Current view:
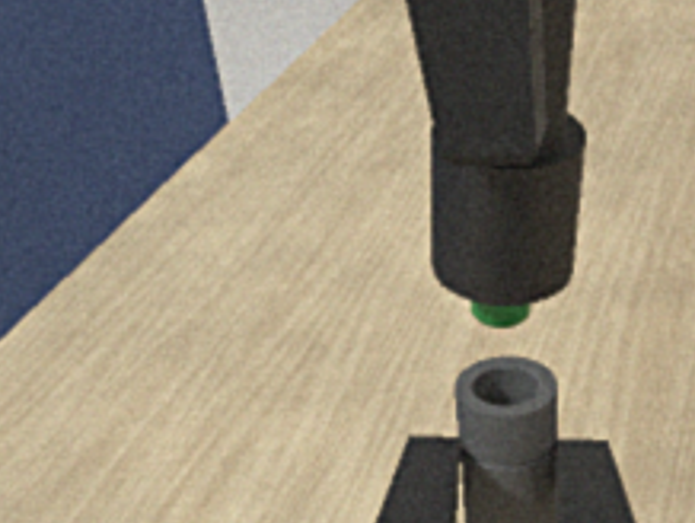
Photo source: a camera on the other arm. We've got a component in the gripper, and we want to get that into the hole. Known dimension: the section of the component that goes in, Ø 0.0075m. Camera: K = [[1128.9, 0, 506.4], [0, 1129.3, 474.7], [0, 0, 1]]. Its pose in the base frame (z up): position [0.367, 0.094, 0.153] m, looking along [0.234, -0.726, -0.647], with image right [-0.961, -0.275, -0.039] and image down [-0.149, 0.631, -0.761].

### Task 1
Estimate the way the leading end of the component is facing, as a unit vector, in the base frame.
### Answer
[0.09, -0.03, -1.00]
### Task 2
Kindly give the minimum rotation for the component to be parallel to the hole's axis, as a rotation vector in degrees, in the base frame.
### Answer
[2, 5, 0]
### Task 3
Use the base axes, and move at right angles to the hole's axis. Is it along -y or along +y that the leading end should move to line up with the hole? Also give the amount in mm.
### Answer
+y, 2 mm
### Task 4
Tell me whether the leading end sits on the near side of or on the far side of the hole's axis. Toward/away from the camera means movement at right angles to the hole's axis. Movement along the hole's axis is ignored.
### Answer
Far side
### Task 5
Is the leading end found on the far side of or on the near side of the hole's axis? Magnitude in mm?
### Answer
Far side, 2 mm
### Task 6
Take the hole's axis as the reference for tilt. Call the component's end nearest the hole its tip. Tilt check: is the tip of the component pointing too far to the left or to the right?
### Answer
left
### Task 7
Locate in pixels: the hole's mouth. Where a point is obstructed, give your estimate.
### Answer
(505, 385)
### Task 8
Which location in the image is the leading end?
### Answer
(500, 311)
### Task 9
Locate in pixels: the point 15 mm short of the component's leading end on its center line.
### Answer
(505, 203)
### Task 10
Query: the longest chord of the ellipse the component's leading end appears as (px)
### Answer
60 px
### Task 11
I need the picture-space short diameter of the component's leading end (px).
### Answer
35 px
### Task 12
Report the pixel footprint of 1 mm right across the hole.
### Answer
7.8
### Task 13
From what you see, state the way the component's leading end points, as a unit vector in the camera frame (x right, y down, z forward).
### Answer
[-0.04, 0.73, 0.68]
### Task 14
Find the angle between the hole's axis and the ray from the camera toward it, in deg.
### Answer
54 degrees
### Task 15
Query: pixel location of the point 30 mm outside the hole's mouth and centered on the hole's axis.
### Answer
(497, 165)
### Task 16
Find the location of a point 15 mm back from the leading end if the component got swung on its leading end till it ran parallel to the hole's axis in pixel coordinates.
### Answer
(496, 200)
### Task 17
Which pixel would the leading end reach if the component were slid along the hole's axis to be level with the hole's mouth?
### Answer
(503, 376)
